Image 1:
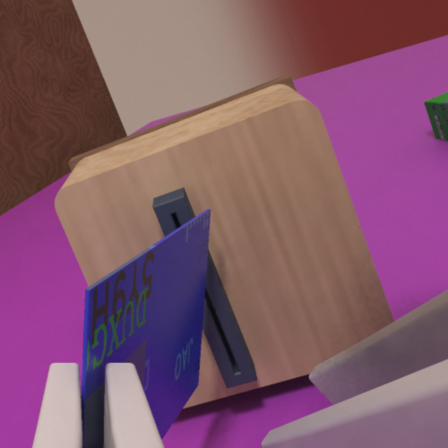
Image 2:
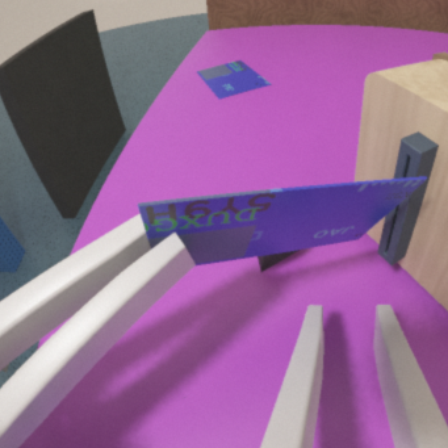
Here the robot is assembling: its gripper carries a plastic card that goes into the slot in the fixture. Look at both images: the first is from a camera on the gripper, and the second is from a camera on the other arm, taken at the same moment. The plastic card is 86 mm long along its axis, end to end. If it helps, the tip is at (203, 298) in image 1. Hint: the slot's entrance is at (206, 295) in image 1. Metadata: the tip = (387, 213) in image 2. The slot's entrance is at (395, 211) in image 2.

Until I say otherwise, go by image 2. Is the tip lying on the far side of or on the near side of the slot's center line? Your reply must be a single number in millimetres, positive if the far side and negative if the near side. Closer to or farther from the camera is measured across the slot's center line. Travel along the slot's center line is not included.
-0.6
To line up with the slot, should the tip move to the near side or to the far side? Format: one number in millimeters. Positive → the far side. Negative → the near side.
+0.6
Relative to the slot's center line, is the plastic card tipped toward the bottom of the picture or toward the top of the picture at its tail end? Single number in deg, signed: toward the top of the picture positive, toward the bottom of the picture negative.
+17
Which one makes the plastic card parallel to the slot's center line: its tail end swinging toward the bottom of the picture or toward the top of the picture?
down
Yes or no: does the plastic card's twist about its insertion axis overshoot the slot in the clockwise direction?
Yes
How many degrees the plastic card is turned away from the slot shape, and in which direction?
24° clockwise
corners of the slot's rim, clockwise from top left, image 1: (172, 218), (176, 216), (238, 369), (234, 371)
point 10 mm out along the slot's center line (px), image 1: (207, 309)
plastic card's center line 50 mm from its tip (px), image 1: (146, 360)
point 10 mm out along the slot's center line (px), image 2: (376, 222)
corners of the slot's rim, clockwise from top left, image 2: (406, 157), (409, 159), (386, 253), (384, 251)
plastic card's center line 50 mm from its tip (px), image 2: (261, 230)
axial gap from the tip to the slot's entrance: 4.0 mm
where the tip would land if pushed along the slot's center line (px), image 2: (394, 208)
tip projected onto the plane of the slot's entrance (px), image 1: (202, 293)
